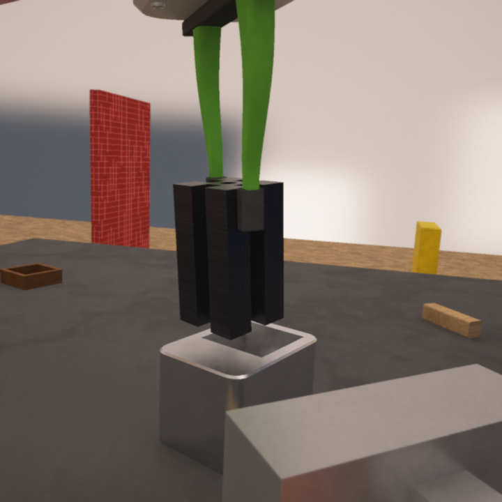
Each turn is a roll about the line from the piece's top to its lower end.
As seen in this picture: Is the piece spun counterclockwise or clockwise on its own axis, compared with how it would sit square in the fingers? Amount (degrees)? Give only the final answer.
Counterclockwise, 26°
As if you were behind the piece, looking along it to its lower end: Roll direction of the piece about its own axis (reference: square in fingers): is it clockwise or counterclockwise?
Counterclockwise
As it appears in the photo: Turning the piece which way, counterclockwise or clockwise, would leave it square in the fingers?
Clockwise
